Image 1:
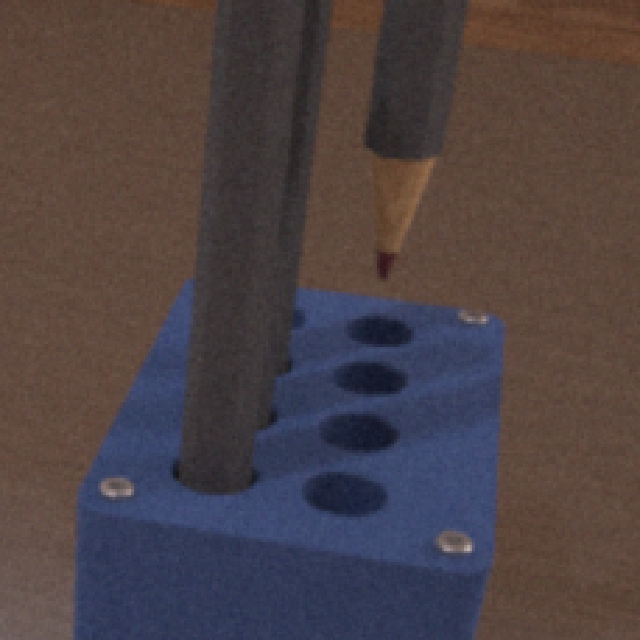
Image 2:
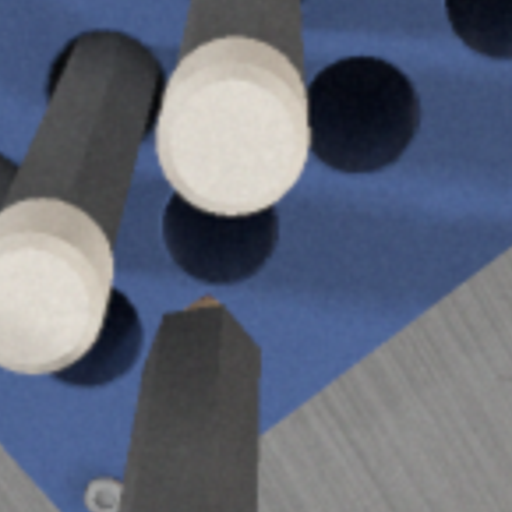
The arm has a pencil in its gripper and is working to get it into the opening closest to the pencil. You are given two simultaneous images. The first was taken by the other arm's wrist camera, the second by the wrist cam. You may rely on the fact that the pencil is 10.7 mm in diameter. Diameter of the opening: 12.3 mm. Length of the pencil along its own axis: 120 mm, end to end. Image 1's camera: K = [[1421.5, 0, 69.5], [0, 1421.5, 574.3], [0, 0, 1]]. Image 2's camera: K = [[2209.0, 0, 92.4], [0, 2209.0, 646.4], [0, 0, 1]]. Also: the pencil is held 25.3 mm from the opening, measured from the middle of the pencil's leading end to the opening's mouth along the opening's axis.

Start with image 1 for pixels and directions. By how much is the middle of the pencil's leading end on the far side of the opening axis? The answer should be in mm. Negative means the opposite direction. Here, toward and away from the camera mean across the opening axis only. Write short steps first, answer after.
Image 1: leading end at (382, 279), opening at (357, 430)
Image 2: leading end at (207, 300), opening at (218, 227)
Let g be the gap along the axis, d the offset away from image 1's camera, and s the offset to the right in image 1
s ≈ 0.2 mm
In image 1 it looks 21.9 mm out along the axis: 0.88 g + 0.47 d = 21.9
In image 2 it looks 6.9 mm out along the axis: 0.25 g - 0.69 d + 0.68 s = 6.9
Solving: g = 25.2 mm, d = -0.7 mm
Answer: -0.7
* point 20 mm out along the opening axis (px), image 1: (376, 311)
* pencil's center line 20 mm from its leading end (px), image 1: (404, 140)
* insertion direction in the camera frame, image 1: [-0.03, 0.82, 0.57]
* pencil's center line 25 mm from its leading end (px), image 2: (199, 379)
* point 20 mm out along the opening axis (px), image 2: (213, 279)
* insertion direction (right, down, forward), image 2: [0.07, -0.42, 0.90]
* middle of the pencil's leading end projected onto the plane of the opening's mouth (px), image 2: (214, 233)
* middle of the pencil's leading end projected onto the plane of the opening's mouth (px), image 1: (357, 433)
